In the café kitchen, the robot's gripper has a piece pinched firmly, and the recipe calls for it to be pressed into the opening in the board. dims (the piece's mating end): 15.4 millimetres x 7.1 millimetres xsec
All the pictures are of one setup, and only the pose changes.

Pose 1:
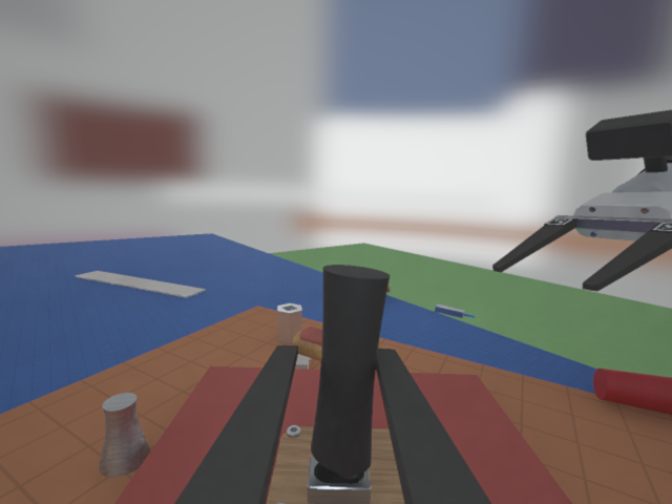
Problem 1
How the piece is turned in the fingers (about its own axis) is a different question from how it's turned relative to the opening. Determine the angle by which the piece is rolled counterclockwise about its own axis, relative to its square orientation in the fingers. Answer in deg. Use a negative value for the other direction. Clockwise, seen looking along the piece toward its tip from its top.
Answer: -28
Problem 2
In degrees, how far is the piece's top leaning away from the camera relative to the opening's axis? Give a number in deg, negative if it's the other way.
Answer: +2
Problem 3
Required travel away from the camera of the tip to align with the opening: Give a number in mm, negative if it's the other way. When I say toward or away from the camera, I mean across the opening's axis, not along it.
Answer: +0.4
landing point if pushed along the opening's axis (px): [339, 472]
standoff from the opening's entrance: 2.1 mm

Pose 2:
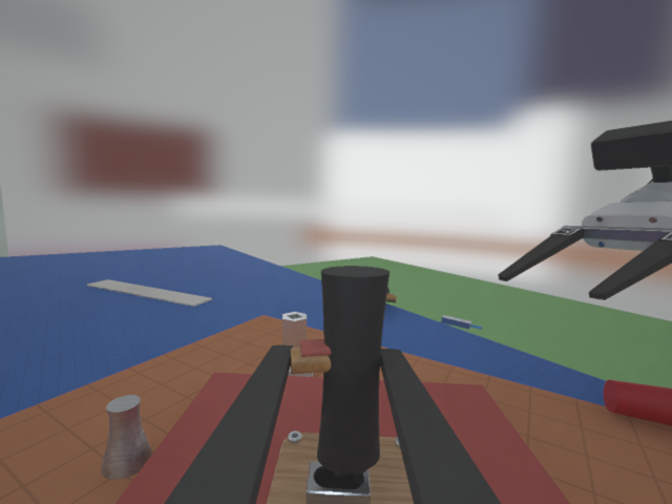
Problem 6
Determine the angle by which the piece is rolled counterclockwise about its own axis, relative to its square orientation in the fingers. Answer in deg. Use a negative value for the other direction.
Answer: +11
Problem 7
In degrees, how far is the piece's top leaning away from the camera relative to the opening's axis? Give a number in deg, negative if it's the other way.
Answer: 0
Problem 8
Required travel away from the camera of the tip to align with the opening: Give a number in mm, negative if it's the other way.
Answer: -1.0
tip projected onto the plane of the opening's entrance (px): [347, 475]
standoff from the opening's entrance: 3.1 mm

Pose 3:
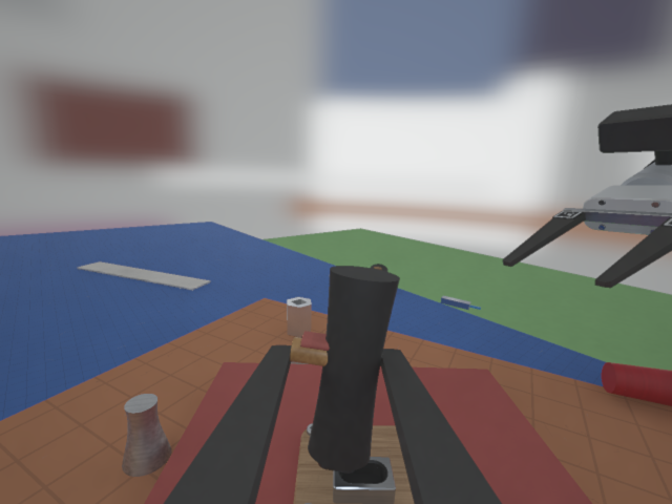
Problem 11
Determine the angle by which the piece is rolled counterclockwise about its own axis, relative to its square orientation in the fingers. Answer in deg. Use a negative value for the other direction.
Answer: -4
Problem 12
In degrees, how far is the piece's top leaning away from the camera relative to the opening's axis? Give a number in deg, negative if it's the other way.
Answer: +3
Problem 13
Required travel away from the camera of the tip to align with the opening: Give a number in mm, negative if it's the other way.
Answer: +1.5
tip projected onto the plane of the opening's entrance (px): [336, 471]
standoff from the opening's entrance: 3.6 mm

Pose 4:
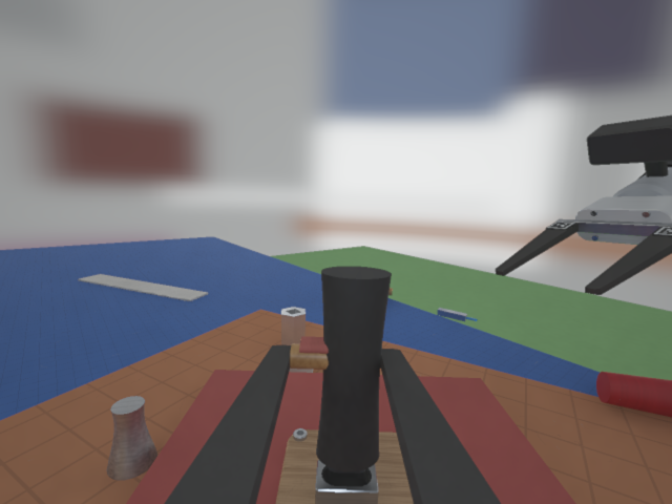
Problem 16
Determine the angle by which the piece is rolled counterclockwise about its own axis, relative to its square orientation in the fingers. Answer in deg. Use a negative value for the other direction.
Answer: 0
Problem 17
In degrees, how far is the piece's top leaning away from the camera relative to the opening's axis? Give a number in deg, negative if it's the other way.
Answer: 0
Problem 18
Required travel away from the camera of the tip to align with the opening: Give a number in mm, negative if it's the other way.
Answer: 0.0
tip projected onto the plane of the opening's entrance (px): [346, 474]
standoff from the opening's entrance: 3.8 mm

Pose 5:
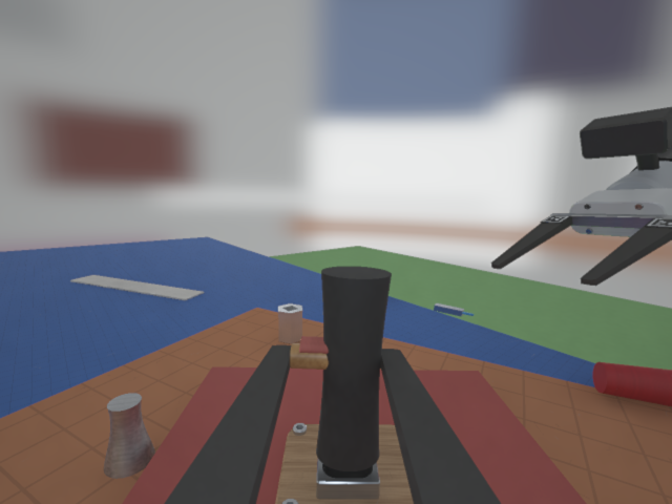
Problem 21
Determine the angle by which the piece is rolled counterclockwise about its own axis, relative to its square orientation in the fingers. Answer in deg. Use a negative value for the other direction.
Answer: 0
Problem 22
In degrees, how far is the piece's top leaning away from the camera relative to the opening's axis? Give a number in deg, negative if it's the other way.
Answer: 0
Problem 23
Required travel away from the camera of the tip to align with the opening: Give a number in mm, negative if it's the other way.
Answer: -0.1
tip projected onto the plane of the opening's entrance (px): [347, 466]
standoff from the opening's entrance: 0.2 mm

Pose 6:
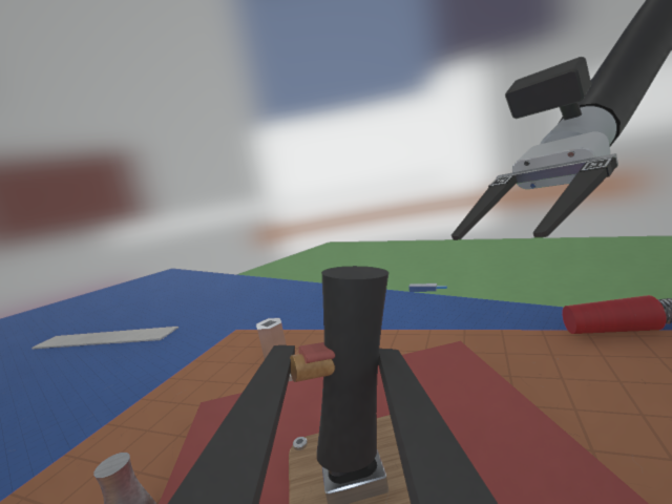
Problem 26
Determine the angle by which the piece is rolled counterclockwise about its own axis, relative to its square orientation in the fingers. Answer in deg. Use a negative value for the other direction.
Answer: +24
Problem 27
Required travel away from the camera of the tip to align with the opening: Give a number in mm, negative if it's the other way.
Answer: 0.0
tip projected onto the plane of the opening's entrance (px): [347, 470]
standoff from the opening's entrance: 2.0 mm

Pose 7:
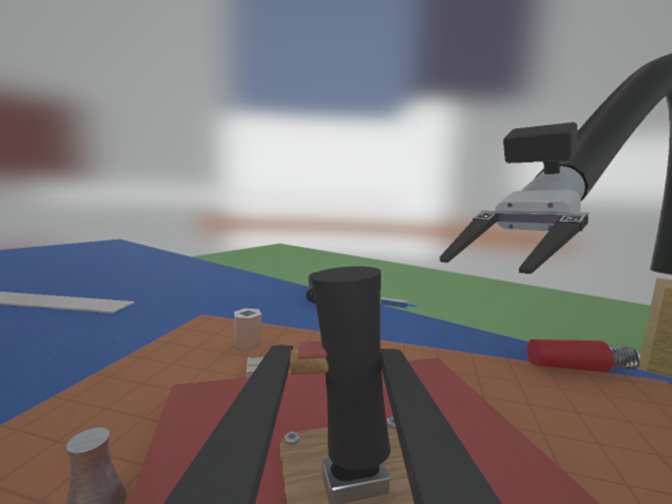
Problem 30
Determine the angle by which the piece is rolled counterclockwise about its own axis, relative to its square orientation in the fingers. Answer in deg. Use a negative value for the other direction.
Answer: 0
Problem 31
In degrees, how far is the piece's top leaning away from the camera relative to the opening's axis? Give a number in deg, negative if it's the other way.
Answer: -2
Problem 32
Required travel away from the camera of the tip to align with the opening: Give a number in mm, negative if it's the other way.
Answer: -1.3
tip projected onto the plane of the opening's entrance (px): [360, 465]
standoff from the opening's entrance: 1.0 mm

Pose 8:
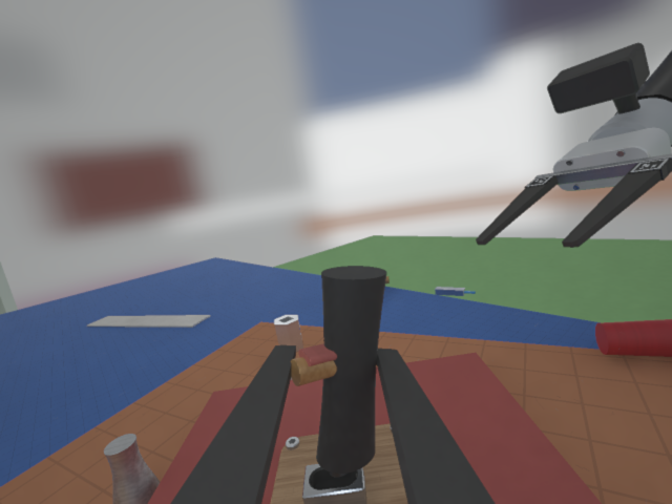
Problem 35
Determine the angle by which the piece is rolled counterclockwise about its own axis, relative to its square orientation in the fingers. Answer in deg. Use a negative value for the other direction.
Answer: +31
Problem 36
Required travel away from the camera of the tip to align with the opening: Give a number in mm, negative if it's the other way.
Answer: +0.8
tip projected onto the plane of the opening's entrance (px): [347, 474]
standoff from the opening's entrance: 3.9 mm
